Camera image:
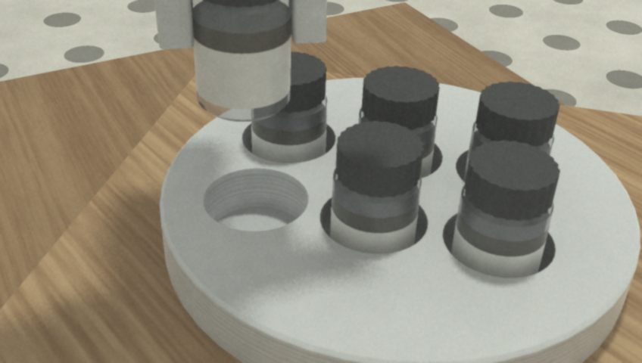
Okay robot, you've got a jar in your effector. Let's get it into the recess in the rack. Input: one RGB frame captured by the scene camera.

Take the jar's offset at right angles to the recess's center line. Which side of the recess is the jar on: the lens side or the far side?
the lens side

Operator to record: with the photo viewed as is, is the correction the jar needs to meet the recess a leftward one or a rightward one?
Rightward

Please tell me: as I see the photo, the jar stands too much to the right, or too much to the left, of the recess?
Too much to the left

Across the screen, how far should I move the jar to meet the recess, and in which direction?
3.4 mm to the right
